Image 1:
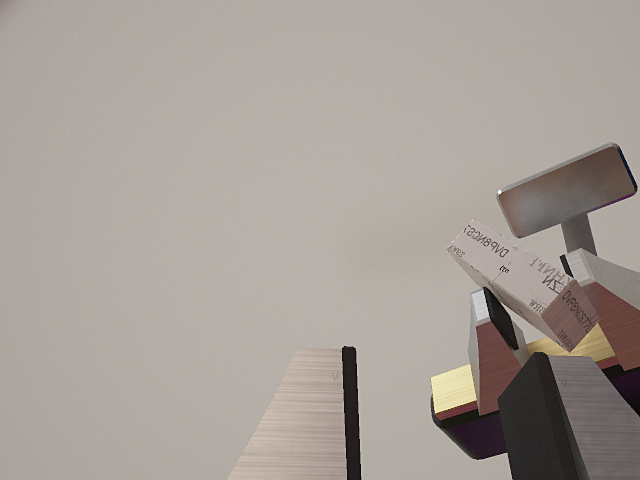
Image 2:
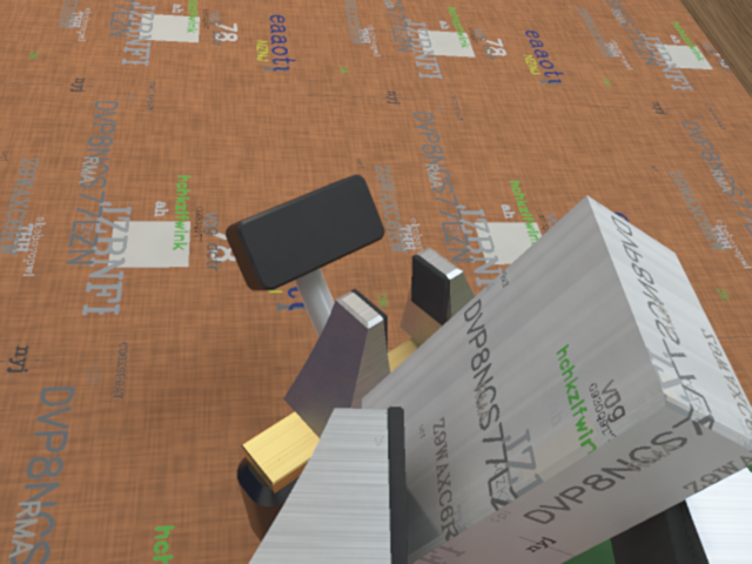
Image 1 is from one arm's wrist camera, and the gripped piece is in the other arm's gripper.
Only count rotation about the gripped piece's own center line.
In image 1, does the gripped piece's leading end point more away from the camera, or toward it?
toward

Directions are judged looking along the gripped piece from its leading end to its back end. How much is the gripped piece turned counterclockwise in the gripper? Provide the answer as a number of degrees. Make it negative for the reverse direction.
31

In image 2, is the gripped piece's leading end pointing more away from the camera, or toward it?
away

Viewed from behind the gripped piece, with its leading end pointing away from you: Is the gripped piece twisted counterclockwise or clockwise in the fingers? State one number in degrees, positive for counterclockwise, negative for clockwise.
-31
